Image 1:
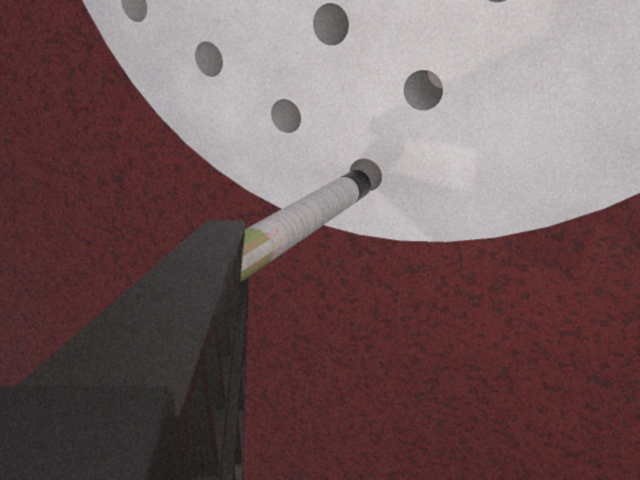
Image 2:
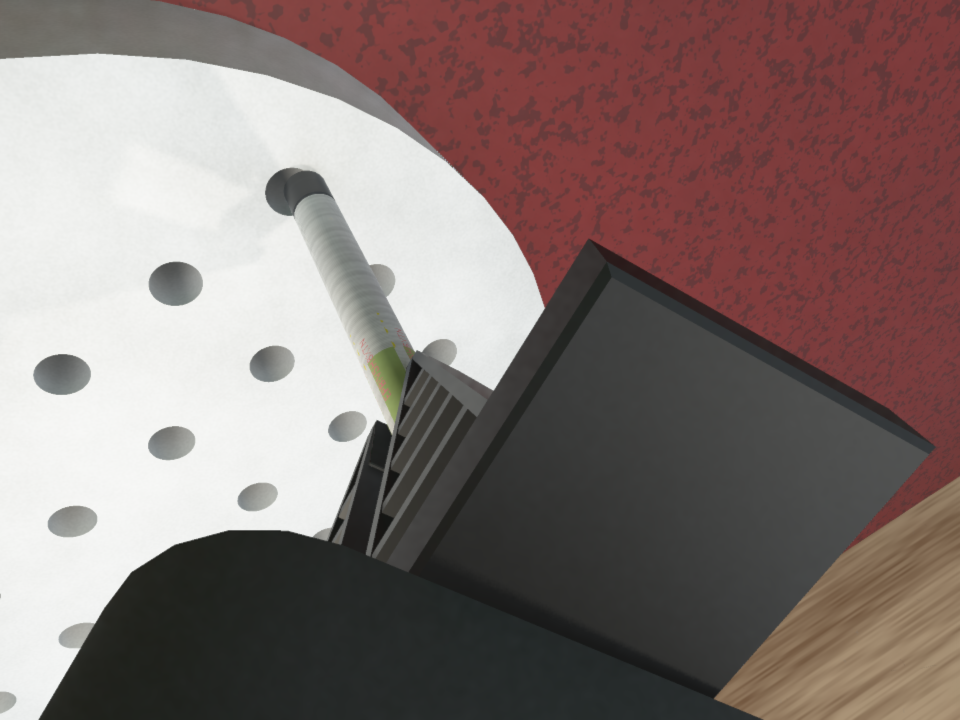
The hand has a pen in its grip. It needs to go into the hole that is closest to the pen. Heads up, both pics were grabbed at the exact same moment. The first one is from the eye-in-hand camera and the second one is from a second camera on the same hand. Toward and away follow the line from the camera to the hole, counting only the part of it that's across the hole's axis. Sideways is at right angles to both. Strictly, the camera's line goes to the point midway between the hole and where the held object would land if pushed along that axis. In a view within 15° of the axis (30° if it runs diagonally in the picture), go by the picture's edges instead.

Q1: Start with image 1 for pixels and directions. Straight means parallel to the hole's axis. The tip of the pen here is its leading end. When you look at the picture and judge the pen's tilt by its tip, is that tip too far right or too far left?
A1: The tip is too far right.

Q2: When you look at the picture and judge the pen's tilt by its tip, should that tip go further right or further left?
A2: The tip should go further left.

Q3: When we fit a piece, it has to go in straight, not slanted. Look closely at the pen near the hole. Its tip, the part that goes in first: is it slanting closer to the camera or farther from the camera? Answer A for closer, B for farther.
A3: B

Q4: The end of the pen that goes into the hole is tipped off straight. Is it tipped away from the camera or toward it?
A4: away

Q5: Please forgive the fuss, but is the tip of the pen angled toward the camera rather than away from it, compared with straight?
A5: No

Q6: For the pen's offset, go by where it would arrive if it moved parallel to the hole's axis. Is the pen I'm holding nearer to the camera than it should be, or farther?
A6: It's farther than it should be.

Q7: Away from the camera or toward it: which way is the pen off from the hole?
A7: away
